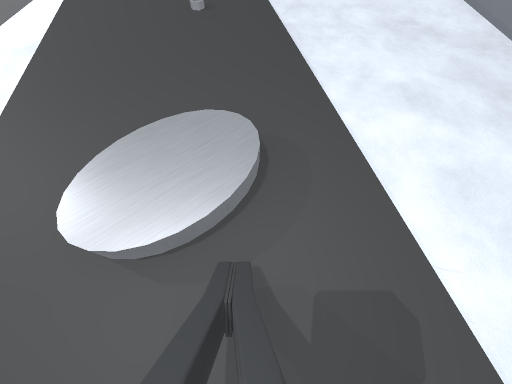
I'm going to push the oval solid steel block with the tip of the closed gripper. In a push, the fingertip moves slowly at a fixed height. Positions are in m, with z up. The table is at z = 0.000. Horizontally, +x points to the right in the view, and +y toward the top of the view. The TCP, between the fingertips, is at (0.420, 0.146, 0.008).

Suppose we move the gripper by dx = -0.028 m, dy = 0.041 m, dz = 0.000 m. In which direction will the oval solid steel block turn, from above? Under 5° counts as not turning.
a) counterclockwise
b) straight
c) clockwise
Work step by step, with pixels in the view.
The push goes from (234, 276) to (191, 203).
In the view, it goes mostly up.
The center of mass is at (174, 174).
The push's line passes through the center of mass.
Pushing up, through the center of mass, slides it with almost no turn.
Answer: b

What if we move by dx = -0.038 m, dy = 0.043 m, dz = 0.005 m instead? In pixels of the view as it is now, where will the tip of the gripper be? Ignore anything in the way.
(172, 196)
